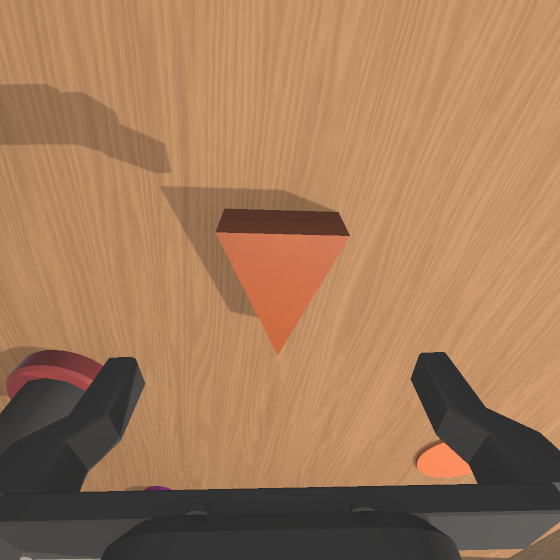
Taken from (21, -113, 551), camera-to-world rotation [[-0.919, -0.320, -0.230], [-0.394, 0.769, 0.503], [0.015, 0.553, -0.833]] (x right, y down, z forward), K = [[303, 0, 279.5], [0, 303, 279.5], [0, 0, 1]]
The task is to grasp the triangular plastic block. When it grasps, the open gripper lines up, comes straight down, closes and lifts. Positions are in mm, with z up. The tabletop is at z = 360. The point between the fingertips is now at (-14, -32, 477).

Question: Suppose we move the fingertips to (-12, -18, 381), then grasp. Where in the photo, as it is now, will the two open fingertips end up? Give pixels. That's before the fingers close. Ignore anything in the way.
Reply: (188, 265) and (342, 263)

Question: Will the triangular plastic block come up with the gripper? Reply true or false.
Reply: true

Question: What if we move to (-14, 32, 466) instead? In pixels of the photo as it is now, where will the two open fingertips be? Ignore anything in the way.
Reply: (128, 432) and (327, 429)
